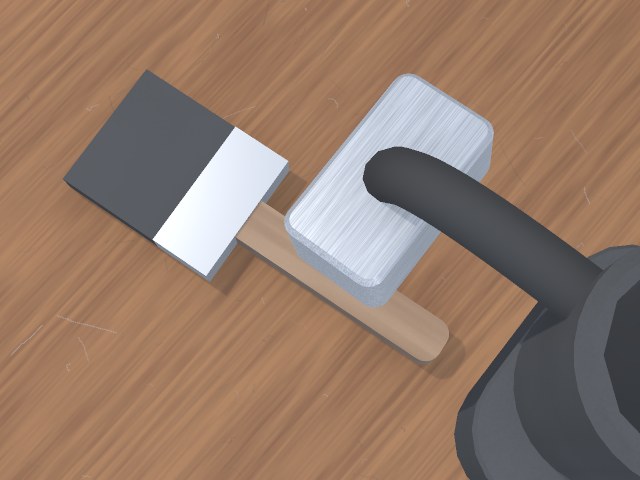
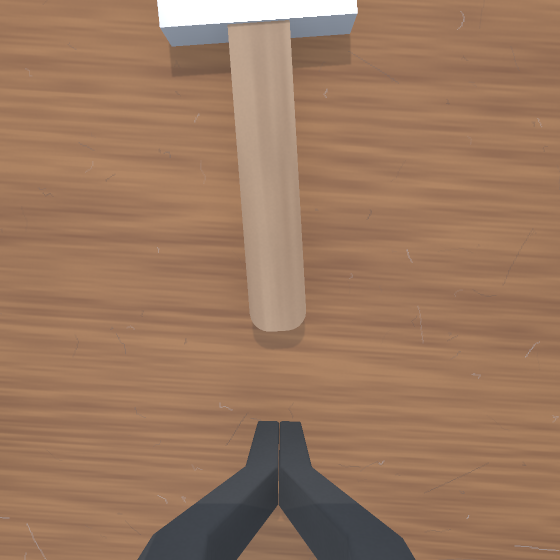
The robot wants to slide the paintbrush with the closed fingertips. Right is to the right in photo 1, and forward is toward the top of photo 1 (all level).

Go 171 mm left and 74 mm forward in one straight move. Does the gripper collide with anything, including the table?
Yes.
